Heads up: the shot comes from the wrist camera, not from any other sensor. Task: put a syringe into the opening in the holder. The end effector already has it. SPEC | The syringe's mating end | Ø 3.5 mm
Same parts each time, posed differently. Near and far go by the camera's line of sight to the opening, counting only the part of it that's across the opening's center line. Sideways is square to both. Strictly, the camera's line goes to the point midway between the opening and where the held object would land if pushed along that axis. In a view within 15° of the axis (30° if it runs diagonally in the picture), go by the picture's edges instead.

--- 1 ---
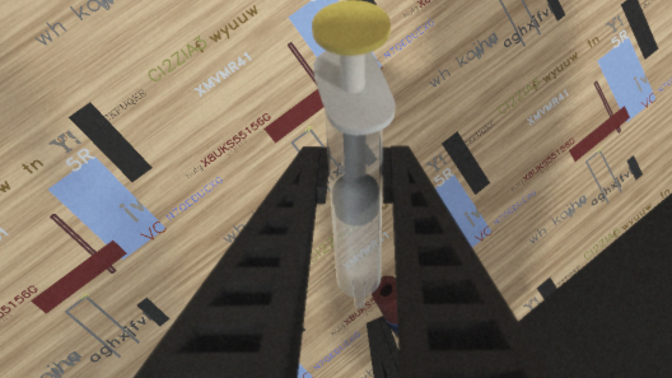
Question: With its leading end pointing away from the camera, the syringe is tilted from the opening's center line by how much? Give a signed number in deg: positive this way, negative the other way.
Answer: 8
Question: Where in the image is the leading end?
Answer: (359, 304)
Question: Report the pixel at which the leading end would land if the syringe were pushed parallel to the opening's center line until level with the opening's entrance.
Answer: (366, 315)
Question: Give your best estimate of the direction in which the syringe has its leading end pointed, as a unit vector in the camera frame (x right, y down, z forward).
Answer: [-0.01, 0.77, 0.64]
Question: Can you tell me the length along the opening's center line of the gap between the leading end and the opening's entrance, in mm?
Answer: 7 mm

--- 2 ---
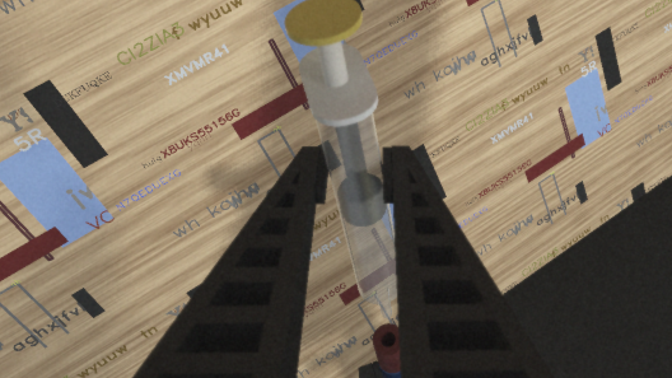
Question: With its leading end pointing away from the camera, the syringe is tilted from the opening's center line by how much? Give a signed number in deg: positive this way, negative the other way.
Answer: -5
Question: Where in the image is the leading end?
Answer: (386, 313)
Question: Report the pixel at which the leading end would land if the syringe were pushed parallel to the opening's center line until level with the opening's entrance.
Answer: (390, 328)
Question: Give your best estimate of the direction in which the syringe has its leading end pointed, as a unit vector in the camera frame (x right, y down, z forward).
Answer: [0.12, 0.80, 0.59]
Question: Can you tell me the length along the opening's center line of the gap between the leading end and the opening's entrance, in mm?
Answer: 9 mm

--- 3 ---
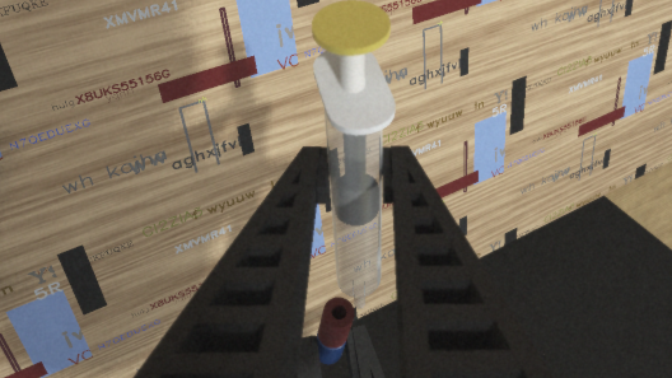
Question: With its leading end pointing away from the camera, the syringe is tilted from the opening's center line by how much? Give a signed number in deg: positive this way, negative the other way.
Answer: 3
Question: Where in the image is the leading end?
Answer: (359, 304)
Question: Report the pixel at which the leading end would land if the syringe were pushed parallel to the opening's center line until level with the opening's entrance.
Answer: (357, 309)
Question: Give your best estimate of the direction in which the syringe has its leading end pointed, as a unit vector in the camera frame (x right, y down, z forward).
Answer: [-0.01, 0.77, 0.64]
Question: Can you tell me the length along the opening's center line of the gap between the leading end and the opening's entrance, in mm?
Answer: 3 mm

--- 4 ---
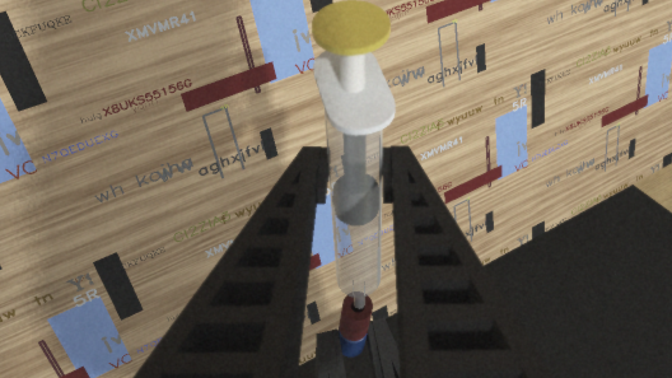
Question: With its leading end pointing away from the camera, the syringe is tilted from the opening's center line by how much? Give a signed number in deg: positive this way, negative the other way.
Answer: 1
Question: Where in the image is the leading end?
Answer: (359, 304)
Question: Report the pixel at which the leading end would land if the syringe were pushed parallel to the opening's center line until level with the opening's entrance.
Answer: (357, 315)
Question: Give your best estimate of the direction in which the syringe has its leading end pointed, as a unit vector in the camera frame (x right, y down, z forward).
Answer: [-0.01, 0.77, 0.64]
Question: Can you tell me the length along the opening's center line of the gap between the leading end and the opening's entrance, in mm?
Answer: 6 mm
